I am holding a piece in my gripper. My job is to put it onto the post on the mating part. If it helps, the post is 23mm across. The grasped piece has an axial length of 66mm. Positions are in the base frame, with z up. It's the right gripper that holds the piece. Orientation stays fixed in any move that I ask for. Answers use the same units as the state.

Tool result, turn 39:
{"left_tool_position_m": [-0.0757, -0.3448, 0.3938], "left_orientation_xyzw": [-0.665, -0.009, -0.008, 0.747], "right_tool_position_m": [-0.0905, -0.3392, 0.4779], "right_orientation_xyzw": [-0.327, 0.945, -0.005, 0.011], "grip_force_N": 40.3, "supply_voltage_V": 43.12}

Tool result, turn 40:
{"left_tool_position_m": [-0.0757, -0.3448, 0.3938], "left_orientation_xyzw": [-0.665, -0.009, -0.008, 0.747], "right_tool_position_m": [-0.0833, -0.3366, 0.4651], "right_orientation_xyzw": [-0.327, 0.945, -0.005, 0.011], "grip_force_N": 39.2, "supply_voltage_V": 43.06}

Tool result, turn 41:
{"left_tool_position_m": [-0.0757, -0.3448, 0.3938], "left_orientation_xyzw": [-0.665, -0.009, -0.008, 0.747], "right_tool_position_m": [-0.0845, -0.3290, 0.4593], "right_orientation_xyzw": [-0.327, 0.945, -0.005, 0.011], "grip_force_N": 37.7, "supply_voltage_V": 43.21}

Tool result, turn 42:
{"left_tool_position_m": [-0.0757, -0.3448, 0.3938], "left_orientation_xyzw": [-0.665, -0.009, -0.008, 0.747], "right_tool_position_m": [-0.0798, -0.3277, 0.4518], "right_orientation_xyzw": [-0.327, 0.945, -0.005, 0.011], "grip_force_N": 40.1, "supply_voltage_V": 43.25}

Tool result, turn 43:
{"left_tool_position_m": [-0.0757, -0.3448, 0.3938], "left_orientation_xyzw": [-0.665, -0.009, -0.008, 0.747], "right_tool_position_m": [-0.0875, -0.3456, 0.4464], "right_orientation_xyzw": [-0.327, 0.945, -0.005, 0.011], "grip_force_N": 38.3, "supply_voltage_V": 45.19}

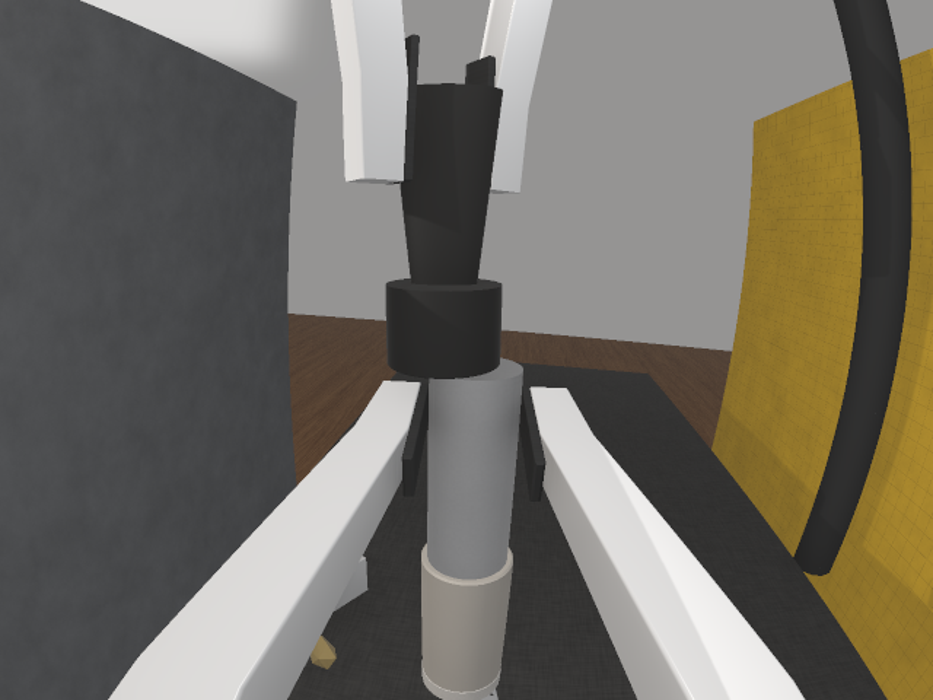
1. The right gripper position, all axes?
[-0.0875, -0.3456, 0.4464]
